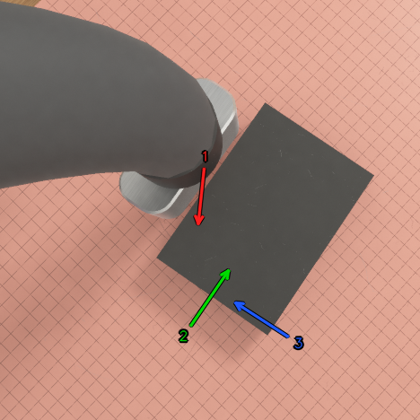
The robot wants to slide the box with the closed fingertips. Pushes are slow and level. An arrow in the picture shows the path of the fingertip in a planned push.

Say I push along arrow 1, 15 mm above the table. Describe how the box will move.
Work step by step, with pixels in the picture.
The push goes from [204, 168] to [198, 223].
In the picture, it goes mostly down.
The center of mass is at [265, 217].
The push's line passes left of the center of mass.
Pushing down, left of the center of mass, turns it counterclockwise.
Answer: It slides, and turns counterclockwise by about 15° (seen from above).
